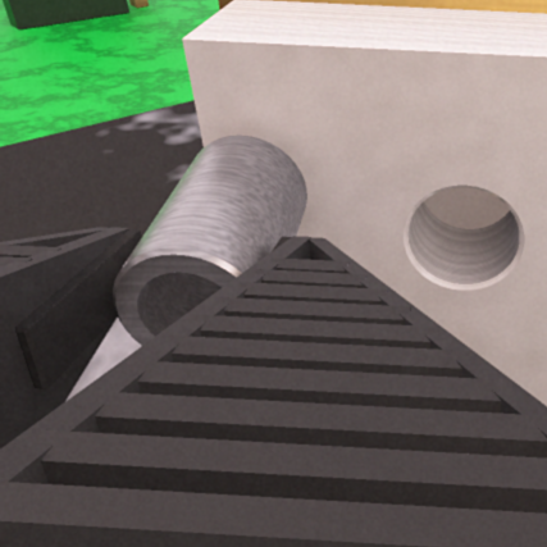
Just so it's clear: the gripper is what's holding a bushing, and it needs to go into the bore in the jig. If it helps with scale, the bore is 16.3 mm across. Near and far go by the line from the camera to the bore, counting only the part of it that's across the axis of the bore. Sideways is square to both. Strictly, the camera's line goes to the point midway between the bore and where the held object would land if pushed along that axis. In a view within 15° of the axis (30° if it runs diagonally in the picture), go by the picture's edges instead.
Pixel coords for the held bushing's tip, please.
(249, 189)
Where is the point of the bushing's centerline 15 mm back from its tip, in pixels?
(221, 247)
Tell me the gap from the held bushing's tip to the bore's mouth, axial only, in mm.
2.2
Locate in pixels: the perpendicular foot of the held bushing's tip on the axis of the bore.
(462, 248)
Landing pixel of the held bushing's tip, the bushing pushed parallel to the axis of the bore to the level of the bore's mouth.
(253, 182)
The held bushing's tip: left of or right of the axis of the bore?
left
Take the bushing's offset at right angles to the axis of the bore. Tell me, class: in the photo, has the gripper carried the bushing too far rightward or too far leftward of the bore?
It has carried it too far leftward.
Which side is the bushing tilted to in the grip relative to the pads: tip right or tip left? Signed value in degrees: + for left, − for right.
+4
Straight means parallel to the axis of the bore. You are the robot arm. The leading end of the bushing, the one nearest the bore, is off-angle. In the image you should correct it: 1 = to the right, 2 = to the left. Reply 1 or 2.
1
